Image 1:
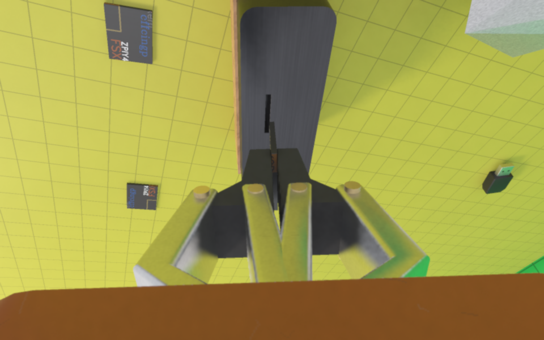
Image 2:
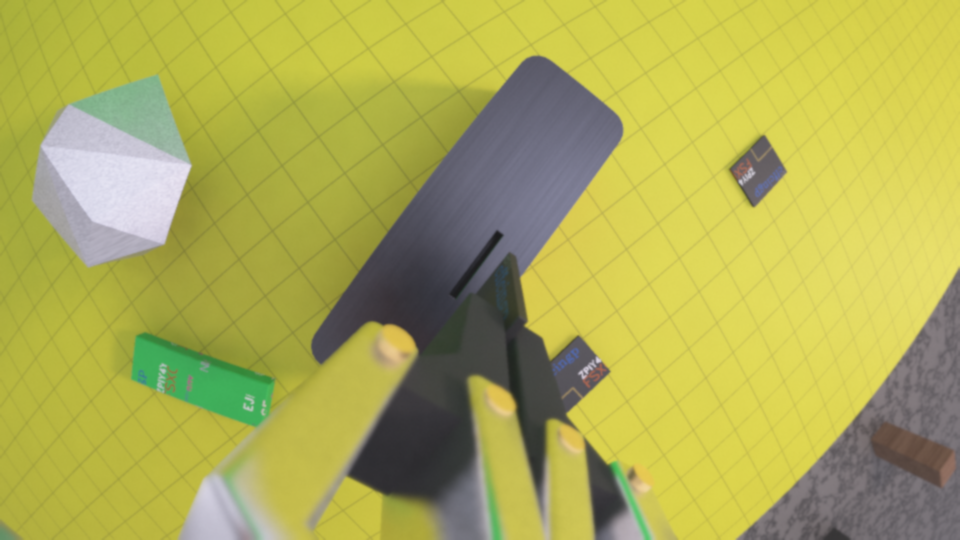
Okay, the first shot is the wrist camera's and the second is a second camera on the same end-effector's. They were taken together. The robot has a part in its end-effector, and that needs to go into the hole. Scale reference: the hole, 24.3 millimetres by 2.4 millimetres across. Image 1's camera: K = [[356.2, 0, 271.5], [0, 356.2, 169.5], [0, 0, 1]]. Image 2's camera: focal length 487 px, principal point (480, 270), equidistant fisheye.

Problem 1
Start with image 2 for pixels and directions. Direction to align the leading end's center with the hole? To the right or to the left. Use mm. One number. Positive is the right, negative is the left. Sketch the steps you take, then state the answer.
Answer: Leading end at (483, 290), hole at (476, 264)
Gap along the axis ≈ 28.8 mm
Pushed straight in, it lands at (471, 280)
Its miss has a component of 4.6 px to the left
Scale that way ≈ 3.29 px/mm
Offset = 4.6 / 3.29 = 1.4 mm
Answer: 1.4
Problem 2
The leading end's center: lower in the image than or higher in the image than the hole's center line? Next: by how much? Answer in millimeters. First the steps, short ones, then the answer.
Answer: Leading end at (483, 290), hole at (476, 264)
Gap along the axis ≈ 28.8 mm
Pushed straight in, it lands at (471, 280)
Its miss has a component of 15.3 px toward the bottom of the picture
Scale that way ≈ 3.3 px/mm
Offset = 15.3 / 3.3 = 4.6 mm
Answer: 4.6 mm lower
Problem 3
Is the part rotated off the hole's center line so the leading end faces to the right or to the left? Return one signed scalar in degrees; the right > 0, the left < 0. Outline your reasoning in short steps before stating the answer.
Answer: Leading end at (483, 290)
10 mm back along its center line: (483, 309)
If it were straight, that would be at (488, 295)
The difference has a component of 4.7 px to the left
At about 4.42 px/mm, that's 4.7 / 4.42 = 1.1 mm
Its rear end leans asin(1.1 / 10) = 6° that way, so its leading end points to the right
Answer: 6
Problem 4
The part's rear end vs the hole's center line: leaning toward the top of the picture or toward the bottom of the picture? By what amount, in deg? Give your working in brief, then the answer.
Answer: Leading end at (483, 290)
10 mm back along its center line: (483, 309)
If it were straight, that would be at (488, 295)
The difference has a component of 14.4 px toward the bottom of the picture
At about 4.41 px/mm, that's 14.4 / 4.41 = 3.3 mm
Its rear end leans asin(3.3 / 10) = 19° that way, so its leading end points toward the top of the picture
Answer: 19 deg down
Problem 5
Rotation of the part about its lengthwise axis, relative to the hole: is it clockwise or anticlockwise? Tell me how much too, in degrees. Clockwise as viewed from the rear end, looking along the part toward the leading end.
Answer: 2 deg anticlockwise
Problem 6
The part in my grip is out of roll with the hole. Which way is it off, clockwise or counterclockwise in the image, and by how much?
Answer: Counterclockwise, by 2°.
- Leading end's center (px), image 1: (272, 147)
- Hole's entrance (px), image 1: (267, 114)
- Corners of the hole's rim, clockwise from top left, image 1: (266, 94), (271, 94), (269, 132), (264, 133)
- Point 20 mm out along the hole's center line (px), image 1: (272, 141)
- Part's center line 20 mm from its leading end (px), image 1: (273, 168)
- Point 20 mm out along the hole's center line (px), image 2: (484, 269)
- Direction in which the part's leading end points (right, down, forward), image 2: [0.00, -0.39, 0.92]
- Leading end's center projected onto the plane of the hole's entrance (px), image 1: (264, 107)
